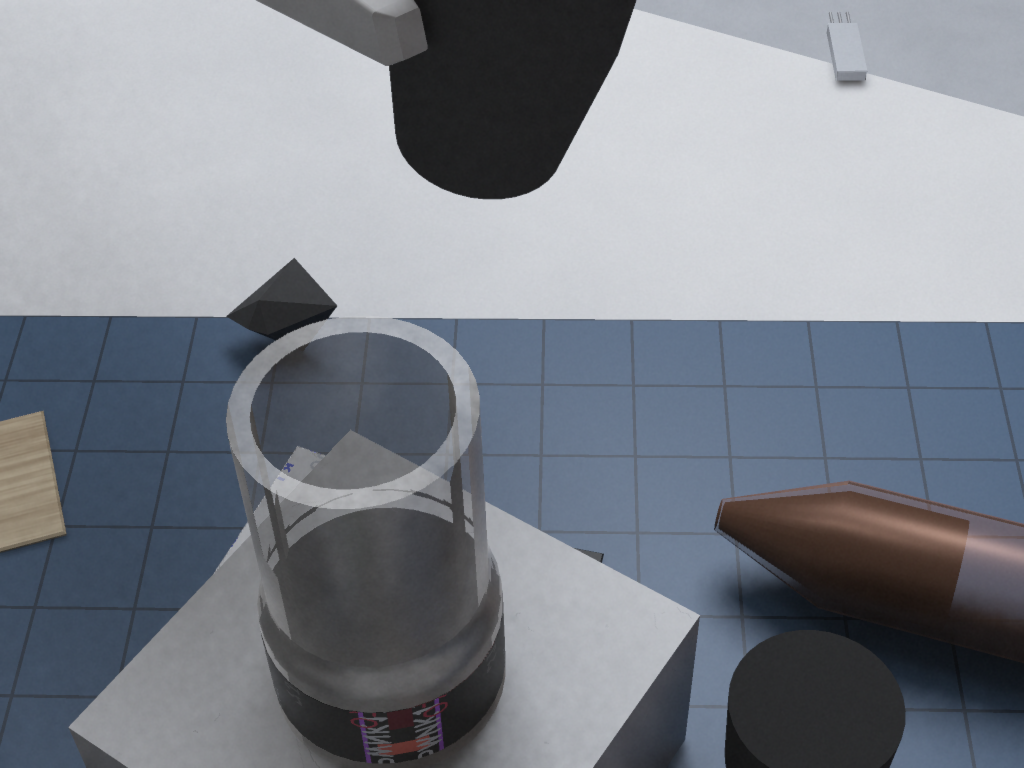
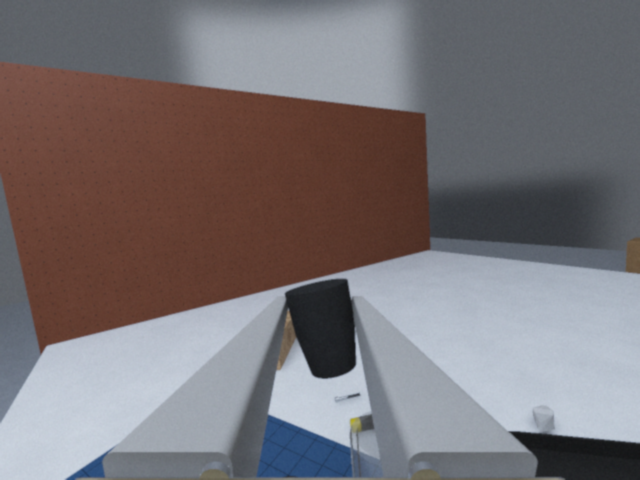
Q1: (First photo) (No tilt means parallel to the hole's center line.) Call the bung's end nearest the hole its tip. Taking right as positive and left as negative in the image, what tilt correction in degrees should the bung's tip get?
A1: 10°

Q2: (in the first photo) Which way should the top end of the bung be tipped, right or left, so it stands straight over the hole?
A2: It should be tipped left.

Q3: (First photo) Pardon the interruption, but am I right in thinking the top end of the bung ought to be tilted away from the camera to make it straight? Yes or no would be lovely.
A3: Yes

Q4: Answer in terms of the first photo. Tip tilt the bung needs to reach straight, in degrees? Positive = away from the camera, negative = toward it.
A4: -4°

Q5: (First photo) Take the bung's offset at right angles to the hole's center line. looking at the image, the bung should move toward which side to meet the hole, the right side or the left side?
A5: the left side

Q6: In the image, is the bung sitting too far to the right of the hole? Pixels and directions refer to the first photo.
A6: Yes

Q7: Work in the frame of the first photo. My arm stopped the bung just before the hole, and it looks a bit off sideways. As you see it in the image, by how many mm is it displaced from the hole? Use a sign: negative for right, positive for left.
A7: -21.0 mm

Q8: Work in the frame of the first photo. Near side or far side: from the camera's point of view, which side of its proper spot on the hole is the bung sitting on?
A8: Far side
